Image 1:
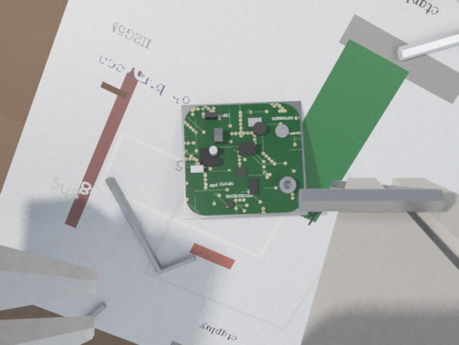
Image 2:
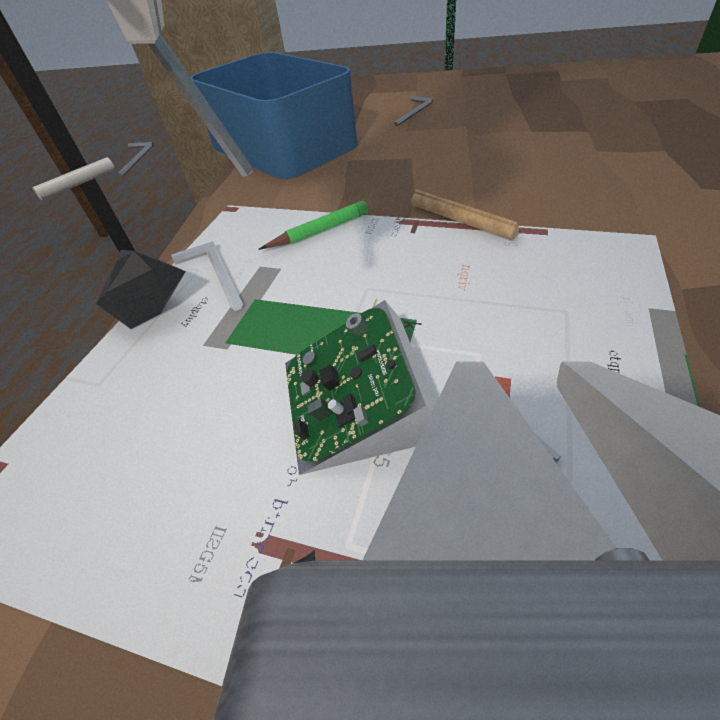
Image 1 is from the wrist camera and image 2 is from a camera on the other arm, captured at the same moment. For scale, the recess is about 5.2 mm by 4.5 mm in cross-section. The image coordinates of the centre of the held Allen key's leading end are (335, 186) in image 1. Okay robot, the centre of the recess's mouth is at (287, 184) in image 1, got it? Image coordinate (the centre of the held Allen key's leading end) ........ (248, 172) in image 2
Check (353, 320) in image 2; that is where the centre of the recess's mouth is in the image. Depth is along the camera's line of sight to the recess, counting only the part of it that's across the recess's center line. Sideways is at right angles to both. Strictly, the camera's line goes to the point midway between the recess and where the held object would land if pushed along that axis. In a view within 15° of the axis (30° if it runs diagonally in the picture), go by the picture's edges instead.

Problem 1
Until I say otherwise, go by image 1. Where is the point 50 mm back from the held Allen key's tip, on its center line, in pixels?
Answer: (388, 194)
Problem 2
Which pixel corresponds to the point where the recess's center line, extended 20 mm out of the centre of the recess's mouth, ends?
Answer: (293, 181)
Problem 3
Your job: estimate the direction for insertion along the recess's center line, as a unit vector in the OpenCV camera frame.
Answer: [0.00, 0.12, 0.99]
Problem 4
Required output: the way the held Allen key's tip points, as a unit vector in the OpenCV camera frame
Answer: [-0.01, -0.01, 1.00]
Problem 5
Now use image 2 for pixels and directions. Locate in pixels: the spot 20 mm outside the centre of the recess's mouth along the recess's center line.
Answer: (329, 295)
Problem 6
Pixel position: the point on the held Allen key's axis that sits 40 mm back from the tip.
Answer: (164, 54)
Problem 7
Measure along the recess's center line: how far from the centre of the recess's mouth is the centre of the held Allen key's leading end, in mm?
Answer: 80.3 mm
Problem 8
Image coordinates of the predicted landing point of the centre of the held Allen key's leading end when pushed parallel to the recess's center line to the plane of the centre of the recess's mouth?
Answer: (365, 303)
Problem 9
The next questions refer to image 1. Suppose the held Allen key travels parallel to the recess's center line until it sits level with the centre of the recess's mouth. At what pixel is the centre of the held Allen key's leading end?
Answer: (299, 199)
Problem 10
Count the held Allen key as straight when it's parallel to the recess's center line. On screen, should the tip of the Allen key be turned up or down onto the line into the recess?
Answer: down
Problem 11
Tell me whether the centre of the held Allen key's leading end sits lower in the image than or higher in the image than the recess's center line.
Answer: Lower
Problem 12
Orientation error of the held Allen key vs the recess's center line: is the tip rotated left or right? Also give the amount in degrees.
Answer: 0°
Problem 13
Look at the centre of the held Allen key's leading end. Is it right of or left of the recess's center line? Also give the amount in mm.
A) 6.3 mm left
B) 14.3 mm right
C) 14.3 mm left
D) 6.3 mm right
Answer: D
